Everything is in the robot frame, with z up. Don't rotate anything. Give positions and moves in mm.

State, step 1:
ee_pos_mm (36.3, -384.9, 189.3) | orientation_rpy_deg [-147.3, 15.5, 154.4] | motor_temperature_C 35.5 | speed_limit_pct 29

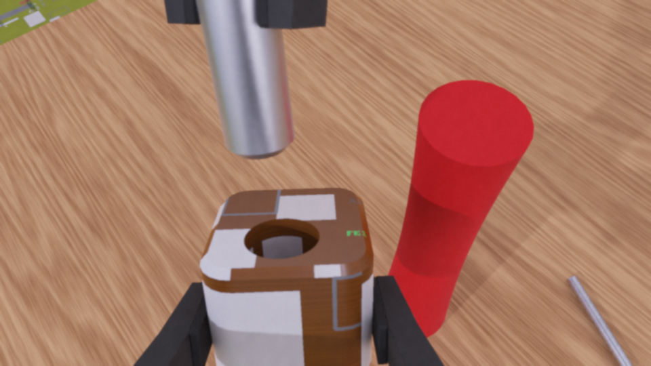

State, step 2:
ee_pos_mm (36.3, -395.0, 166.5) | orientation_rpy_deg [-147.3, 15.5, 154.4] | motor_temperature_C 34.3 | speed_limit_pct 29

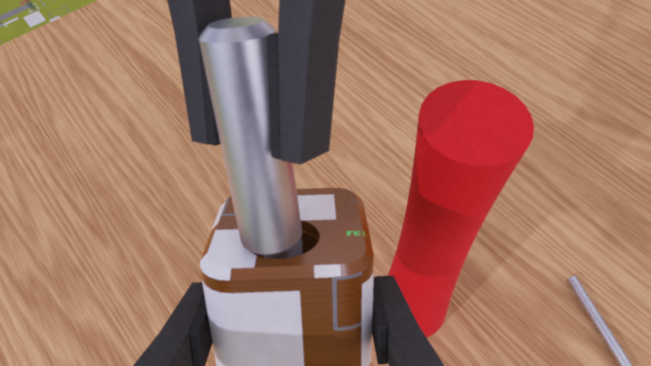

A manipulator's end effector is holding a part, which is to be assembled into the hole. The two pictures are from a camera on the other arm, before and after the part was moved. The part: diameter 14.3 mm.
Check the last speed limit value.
29%

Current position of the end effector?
(36.3, -395.0, 166.5)

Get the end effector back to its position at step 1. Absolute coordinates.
(36.3, -384.9, 189.3)
